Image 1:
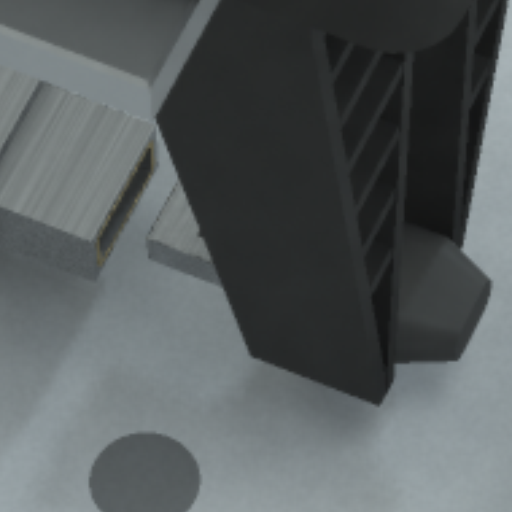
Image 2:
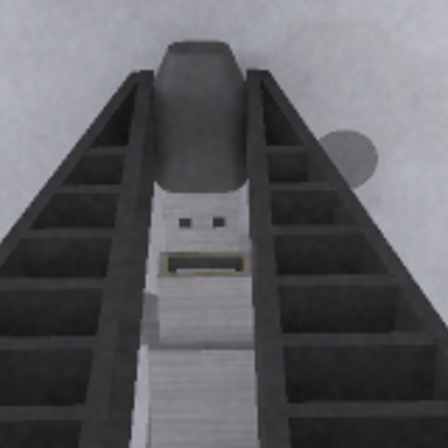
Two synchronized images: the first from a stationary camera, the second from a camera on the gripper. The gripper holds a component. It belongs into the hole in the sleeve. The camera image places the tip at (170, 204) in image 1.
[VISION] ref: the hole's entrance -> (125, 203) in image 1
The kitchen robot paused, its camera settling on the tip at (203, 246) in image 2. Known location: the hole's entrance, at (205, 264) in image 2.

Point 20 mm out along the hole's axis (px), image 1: (297, 269)
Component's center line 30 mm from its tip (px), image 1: (431, 304)
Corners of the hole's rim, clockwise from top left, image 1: (149, 145), (151, 170), (100, 262), (98, 237)
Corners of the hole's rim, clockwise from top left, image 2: (168, 256), (242, 255), (243, 271), (167, 272)
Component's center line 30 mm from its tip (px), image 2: (199, 76)
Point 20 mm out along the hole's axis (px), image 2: (203, 157)
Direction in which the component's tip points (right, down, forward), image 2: [0.01, 0.91, 0.42]
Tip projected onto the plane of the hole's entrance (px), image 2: (203, 273)
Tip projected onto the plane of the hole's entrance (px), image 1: (125, 186)
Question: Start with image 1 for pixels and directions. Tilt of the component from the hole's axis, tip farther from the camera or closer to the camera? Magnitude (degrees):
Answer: 0°
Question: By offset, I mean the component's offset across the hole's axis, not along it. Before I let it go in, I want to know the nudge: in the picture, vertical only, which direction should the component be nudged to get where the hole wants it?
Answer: Down
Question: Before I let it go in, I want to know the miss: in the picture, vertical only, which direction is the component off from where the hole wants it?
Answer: Up
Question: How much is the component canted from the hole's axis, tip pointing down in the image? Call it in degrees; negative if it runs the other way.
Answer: 0
